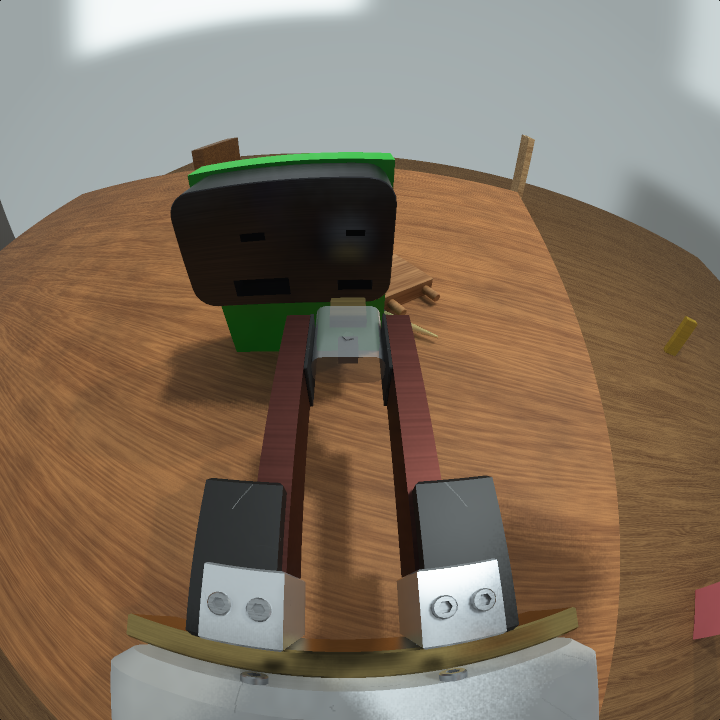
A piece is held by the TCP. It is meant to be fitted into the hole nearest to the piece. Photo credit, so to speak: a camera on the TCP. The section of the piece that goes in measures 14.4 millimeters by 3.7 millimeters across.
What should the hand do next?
Move the piece 3.2 mm right and 3.8 mm away from the camera. Then slide it straight in.
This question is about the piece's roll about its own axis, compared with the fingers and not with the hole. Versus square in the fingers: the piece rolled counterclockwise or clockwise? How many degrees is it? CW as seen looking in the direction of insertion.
0°
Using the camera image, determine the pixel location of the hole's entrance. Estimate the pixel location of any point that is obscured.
[355, 284]
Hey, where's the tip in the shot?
[348, 301]
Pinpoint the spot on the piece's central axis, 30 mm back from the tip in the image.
[348, 351]
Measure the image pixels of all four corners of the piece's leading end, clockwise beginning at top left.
[331, 297], [364, 297], [364, 304], [332, 304]
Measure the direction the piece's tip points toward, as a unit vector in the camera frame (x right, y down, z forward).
[-0.03, -0.73, 0.68]
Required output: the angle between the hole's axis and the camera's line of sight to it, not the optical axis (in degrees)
33°
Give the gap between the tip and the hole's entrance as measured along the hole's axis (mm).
18.2 mm
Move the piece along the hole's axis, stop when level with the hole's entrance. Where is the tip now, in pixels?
[348, 278]
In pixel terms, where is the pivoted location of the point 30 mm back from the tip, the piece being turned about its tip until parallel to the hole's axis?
[348, 351]
